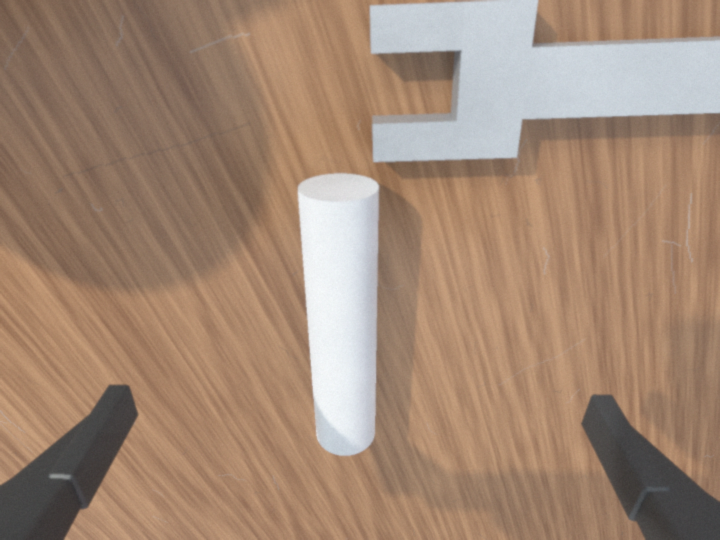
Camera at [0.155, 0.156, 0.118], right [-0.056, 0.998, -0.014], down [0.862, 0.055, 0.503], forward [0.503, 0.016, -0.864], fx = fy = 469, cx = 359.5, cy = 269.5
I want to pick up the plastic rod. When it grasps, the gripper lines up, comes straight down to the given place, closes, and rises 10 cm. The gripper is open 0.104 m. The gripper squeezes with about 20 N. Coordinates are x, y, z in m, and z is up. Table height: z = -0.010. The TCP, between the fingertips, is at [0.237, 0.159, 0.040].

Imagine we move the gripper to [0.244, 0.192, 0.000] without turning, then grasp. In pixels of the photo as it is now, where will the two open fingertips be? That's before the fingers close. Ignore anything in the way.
[298, 325] and [629, 332]

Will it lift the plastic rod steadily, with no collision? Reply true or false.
true
